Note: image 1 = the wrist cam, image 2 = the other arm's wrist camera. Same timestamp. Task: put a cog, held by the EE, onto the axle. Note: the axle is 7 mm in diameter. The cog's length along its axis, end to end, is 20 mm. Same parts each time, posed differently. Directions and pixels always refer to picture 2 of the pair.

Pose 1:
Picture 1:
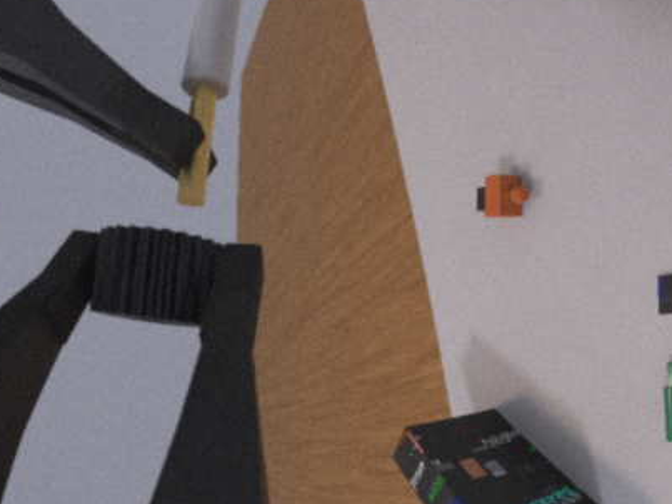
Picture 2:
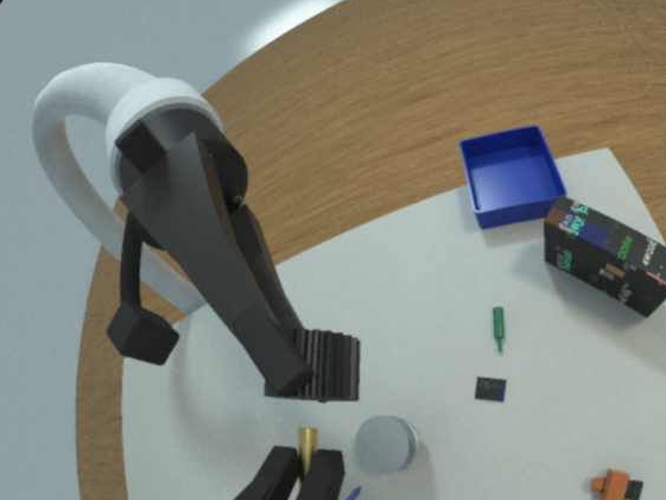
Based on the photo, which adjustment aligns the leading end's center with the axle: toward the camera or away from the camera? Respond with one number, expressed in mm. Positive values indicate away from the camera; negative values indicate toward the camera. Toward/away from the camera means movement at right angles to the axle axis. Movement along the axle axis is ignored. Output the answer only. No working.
7.5
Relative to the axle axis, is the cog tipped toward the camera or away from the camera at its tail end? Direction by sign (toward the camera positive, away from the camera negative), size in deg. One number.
0
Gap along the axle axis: 10.0 mm

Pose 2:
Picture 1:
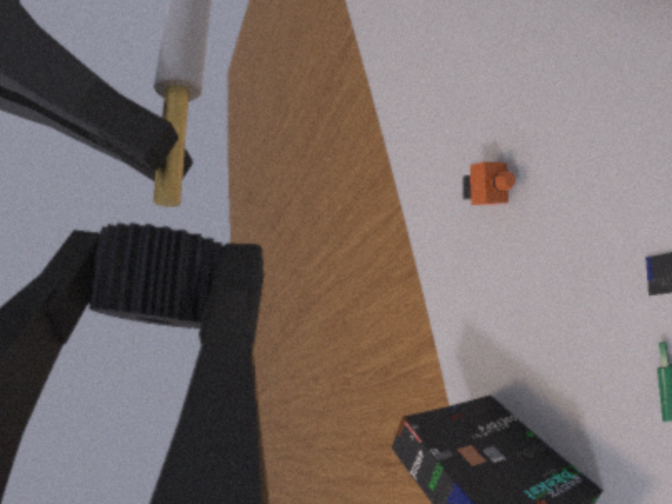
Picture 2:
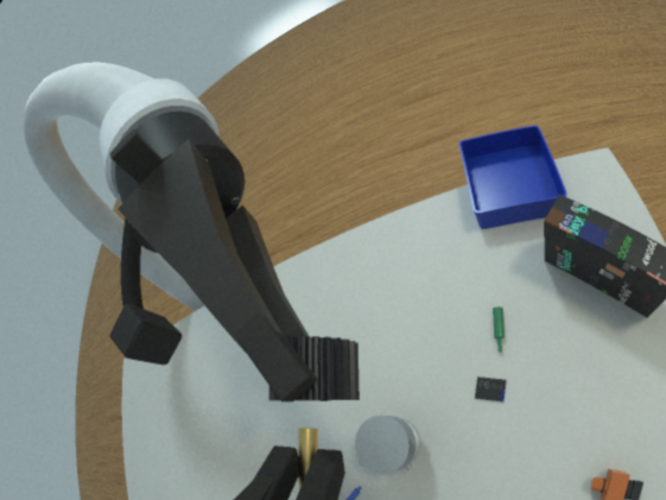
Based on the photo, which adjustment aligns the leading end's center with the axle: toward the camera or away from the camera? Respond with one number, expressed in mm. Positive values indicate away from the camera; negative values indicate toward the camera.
1.6
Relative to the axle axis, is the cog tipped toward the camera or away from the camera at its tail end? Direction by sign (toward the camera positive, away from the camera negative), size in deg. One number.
2
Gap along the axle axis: 9.7 mm
